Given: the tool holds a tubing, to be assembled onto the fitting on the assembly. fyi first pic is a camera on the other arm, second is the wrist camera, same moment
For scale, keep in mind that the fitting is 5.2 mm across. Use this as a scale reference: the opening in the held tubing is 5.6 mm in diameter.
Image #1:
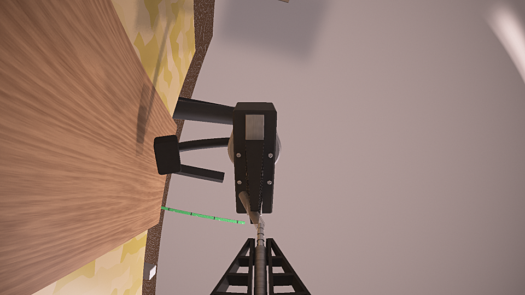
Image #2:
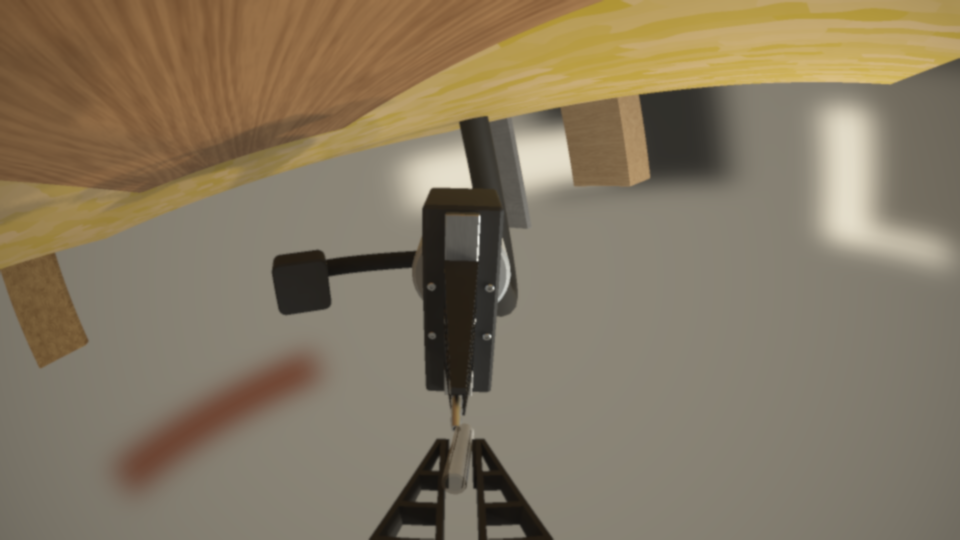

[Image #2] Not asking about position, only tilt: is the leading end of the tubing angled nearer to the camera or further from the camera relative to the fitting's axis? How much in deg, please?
Further, 23°

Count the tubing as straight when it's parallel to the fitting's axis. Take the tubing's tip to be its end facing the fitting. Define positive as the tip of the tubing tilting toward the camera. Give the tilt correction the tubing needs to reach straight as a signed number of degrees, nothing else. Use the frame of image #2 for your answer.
23

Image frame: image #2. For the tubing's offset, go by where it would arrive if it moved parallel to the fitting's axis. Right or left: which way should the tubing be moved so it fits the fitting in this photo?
left

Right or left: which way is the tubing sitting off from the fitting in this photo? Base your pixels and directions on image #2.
right

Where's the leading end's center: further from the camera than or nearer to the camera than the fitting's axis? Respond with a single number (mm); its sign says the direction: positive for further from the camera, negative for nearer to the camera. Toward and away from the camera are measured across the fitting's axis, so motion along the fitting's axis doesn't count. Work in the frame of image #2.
0

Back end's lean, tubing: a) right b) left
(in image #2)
b

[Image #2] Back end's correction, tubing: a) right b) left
a

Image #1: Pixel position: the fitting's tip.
(260, 224)

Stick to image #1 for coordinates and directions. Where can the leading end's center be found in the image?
(260, 226)

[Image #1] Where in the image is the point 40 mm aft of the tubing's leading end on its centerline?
(243, 195)

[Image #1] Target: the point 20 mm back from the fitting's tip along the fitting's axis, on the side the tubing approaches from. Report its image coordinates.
(260, 208)

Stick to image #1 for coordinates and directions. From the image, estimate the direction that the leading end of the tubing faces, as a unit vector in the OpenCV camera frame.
[0.39, 0.44, -0.81]

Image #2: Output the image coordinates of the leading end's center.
(464, 432)

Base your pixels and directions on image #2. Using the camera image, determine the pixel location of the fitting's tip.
(456, 428)

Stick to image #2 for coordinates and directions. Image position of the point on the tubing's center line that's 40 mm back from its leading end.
(454, 481)

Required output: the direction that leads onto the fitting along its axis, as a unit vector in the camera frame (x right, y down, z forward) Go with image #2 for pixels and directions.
[-0.03, -0.41, 0.91]

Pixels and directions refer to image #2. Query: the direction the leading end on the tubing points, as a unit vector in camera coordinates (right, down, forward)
[0.05, -0.02, 1.00]

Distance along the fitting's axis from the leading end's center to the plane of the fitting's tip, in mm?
2 mm

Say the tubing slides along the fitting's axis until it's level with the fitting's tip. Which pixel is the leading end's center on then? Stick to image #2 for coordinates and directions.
(464, 429)

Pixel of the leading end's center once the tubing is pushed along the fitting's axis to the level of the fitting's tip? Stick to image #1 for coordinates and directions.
(260, 228)
